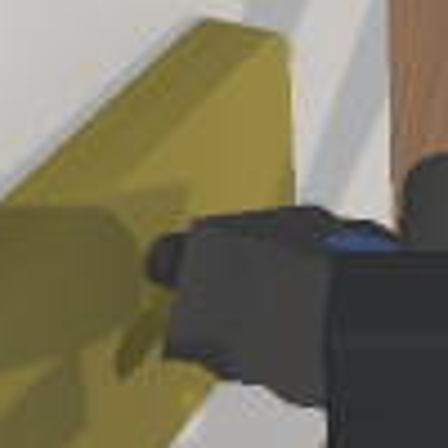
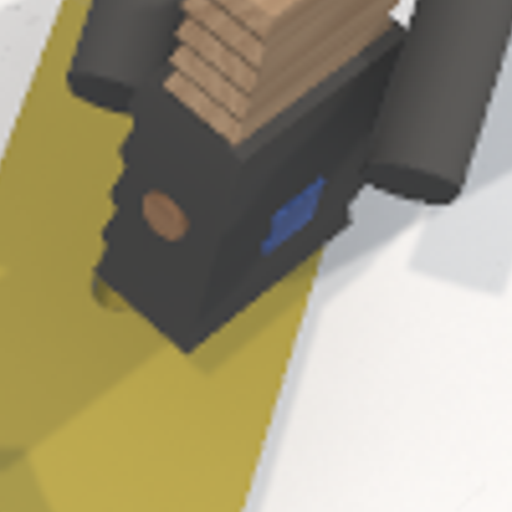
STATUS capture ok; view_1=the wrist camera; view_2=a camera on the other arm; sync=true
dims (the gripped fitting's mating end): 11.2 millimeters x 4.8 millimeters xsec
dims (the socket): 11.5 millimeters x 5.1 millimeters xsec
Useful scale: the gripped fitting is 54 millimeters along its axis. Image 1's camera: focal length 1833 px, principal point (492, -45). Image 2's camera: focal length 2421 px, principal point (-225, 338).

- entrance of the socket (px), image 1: (147, 333)
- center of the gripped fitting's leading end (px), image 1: (177, 254)
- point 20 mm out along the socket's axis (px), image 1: (332, 384)
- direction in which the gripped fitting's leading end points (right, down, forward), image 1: [-0.90, -0.21, 0.38]
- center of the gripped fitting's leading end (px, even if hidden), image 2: (211, 288)
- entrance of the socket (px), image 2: (125, 262)
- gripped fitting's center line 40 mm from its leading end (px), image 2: (284, 37)
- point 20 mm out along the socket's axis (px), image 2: (149, 160)
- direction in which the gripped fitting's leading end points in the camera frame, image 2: [-0.01, 0.53, 0.85]
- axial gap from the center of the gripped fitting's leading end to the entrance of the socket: 3.1 mm
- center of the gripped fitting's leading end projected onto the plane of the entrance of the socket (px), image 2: (207, 302)
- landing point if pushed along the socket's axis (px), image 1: (149, 247)
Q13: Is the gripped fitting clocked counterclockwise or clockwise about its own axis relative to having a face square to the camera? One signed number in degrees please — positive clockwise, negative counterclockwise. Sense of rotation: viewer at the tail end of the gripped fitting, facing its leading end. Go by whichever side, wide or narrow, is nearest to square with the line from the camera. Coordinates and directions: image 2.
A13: 30
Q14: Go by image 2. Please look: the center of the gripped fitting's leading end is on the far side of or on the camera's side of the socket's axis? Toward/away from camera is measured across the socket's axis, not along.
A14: camera's side
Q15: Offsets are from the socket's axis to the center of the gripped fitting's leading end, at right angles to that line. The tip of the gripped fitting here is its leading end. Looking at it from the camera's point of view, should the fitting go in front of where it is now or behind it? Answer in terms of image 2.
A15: behind
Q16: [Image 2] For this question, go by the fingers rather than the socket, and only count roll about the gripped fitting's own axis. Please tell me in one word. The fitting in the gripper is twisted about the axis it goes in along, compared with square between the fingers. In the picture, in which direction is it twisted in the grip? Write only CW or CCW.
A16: CW
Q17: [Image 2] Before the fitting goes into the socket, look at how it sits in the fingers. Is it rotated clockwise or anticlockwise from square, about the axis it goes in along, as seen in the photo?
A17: It's rotated clockwise from square.
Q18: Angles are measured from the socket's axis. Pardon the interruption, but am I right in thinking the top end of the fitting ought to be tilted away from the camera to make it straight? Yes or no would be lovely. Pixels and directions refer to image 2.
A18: No
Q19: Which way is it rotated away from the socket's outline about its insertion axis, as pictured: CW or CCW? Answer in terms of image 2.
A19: CW
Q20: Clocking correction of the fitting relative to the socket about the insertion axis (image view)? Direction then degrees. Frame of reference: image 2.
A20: CCW 29 deg
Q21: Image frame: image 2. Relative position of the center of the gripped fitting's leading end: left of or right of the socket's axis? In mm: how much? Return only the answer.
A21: right, 9.1 mm
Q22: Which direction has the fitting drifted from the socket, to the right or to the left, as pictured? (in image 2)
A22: It has drifted to the right.
